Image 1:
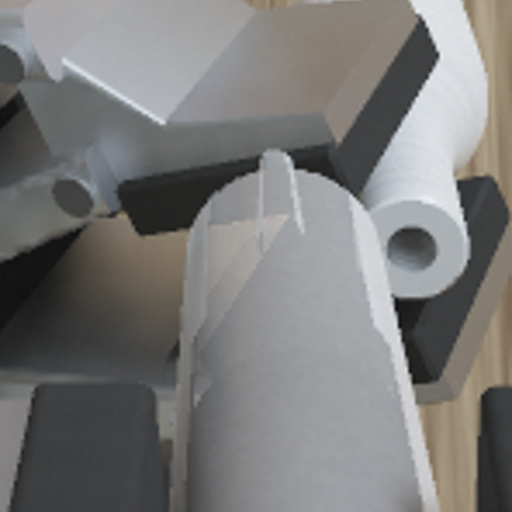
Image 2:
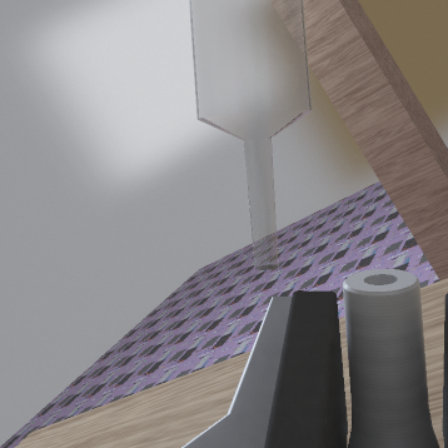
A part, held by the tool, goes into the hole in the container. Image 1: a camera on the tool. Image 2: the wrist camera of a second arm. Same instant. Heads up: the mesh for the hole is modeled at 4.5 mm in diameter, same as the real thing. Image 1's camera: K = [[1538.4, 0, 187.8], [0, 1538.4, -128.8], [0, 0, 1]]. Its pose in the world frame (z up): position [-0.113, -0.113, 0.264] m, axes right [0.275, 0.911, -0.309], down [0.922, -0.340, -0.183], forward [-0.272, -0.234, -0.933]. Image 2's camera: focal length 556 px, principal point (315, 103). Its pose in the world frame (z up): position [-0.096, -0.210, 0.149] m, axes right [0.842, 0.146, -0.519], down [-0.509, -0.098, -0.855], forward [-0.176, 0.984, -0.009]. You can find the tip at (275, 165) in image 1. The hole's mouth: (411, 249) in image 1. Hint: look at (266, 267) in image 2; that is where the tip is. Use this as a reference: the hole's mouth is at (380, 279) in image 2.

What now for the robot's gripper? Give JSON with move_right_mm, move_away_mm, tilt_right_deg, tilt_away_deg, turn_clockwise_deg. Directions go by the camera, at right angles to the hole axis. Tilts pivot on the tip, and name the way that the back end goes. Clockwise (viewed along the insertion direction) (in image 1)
{"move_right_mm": 11.3, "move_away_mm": 10.4, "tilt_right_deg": -3, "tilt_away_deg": 2, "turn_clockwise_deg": 0}

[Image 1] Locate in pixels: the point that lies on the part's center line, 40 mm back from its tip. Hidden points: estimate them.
(295, 412)

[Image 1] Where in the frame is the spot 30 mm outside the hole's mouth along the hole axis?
(441, 444)

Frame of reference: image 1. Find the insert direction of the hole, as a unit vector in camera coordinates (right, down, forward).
[0.07, -0.22, 0.97]

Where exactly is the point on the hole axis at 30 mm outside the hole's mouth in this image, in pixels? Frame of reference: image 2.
(364, 55)

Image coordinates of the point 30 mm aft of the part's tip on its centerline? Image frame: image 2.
(248, 27)

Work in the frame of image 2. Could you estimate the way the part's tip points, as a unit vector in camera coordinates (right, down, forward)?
[0.08, 0.99, -0.06]

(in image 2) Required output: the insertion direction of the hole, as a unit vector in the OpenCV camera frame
[0.07, 1.00, 0.00]

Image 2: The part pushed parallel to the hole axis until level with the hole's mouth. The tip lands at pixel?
(269, 302)

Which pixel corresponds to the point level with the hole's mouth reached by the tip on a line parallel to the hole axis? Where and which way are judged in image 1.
(276, 146)

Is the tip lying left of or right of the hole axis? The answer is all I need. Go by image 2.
Left

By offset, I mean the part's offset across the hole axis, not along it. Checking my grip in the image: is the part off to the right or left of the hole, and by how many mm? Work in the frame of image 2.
Left, 14.4 mm
